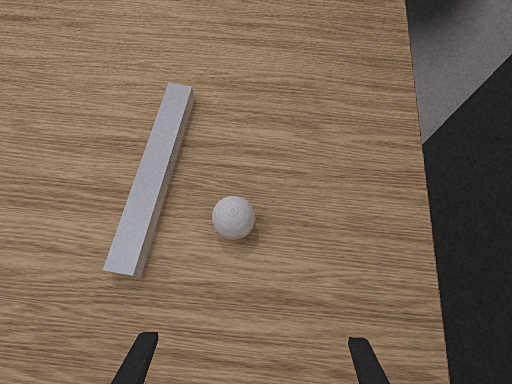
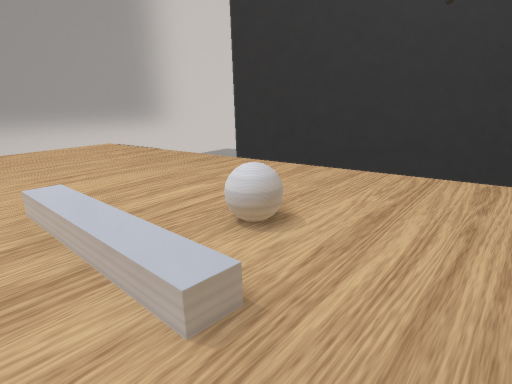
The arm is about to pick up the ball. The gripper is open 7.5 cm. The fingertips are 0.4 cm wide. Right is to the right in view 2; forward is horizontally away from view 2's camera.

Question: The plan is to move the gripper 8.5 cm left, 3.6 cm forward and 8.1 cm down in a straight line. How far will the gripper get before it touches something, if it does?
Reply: All the way
